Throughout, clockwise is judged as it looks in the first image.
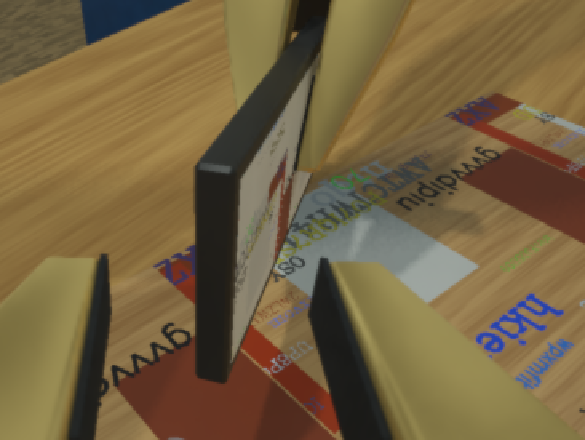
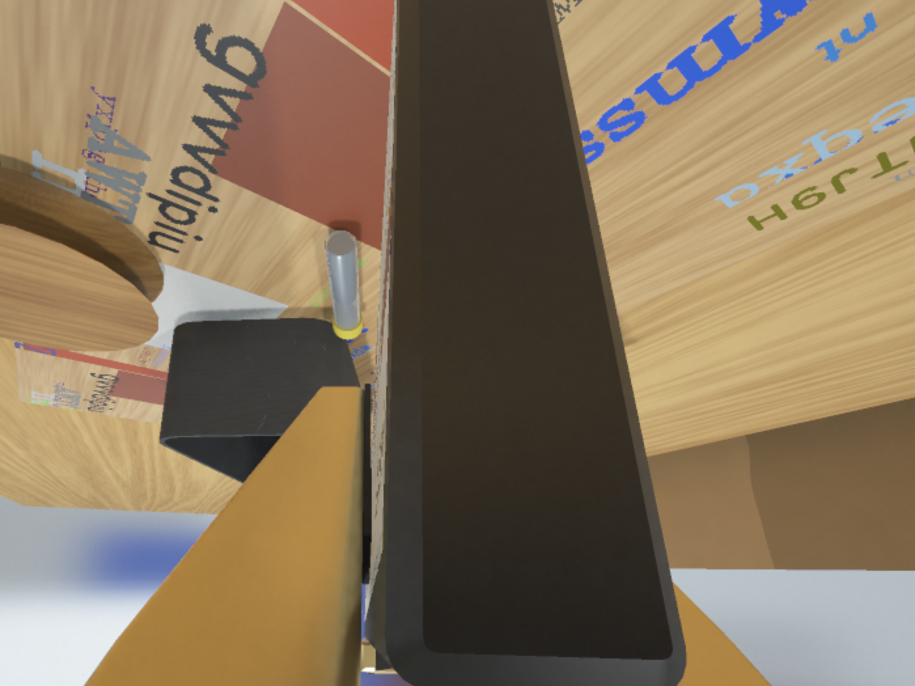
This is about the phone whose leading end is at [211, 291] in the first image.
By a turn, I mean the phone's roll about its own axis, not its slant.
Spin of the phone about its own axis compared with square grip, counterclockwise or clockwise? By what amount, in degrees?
Counterclockwise, 2°
